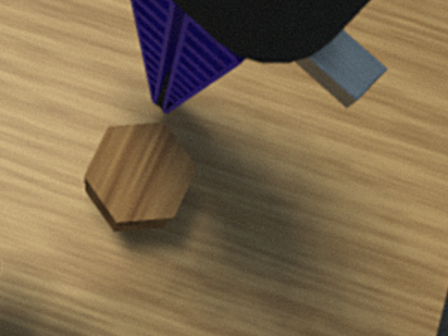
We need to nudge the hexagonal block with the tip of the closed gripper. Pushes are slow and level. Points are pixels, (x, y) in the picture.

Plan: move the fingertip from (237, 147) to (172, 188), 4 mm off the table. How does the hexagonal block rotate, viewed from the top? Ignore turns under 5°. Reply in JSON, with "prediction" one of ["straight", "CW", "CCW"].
{"prediction": "CW"}
